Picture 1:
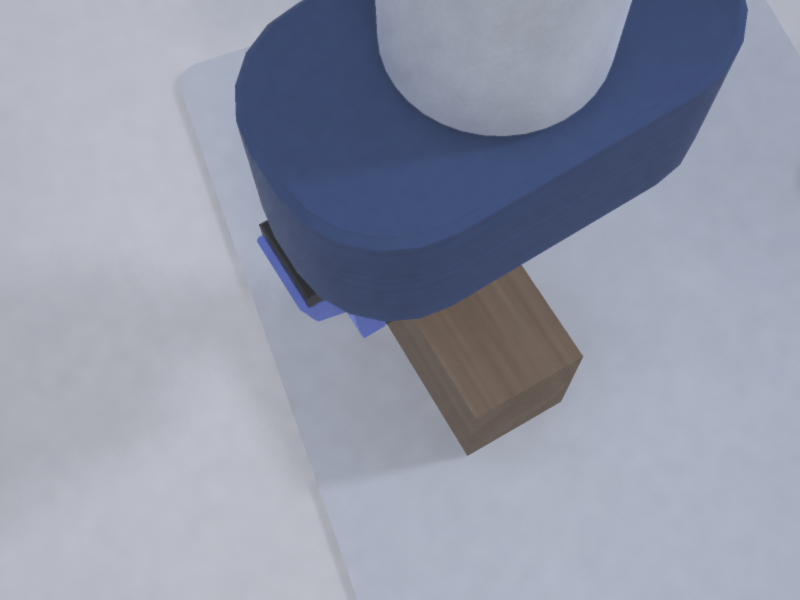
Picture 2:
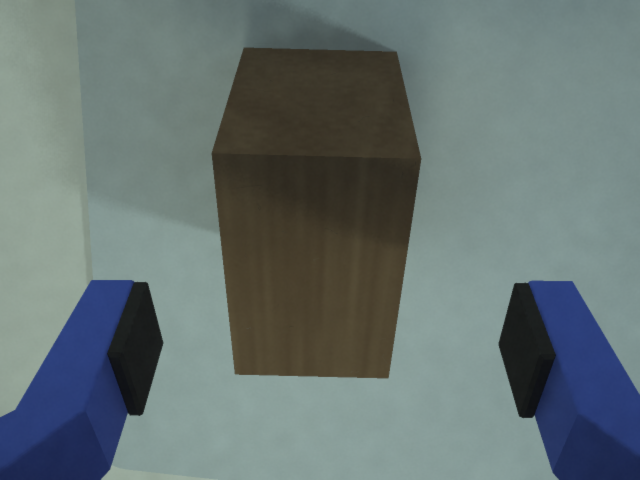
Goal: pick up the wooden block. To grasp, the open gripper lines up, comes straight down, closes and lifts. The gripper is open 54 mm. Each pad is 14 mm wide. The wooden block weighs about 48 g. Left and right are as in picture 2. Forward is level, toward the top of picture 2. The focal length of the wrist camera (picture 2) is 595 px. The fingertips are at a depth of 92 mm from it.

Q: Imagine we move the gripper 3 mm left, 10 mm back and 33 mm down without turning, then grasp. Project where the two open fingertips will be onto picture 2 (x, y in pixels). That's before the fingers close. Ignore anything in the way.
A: [186, 232] and [444, 232]

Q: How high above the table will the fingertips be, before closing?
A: 27 mm

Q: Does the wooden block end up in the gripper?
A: Yes

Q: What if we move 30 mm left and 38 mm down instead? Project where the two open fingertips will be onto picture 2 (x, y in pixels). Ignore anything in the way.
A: [54, 176] and [315, 176]

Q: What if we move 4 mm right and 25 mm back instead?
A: [202, 409] and [500, 411]

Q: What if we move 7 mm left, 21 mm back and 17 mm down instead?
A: [158, 324] and [428, 324]
